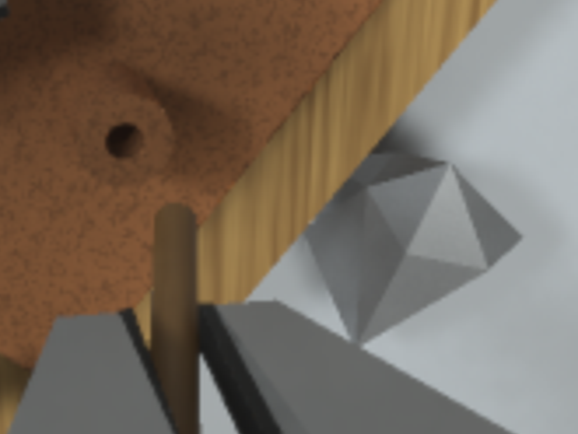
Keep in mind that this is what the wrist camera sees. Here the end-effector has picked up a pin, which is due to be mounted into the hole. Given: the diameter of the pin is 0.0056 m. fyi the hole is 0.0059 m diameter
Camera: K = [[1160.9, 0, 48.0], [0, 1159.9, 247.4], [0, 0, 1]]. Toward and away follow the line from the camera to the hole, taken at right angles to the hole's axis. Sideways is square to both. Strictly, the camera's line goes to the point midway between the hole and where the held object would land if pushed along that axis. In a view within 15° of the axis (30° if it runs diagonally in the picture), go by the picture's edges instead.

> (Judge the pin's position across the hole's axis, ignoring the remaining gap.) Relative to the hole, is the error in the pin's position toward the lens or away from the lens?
Away from the lens

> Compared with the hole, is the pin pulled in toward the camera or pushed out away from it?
Pushed out

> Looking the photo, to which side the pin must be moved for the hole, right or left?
Left

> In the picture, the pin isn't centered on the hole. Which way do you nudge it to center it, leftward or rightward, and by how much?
Leftward, 1.3 mm

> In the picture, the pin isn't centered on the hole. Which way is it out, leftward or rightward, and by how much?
Rightward, 1.3 mm

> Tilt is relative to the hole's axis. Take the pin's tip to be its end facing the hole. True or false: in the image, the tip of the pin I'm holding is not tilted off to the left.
True

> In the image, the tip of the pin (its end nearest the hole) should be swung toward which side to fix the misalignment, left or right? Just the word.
left

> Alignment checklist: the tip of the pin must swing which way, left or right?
left

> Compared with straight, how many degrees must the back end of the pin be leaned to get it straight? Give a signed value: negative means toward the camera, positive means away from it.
-7°
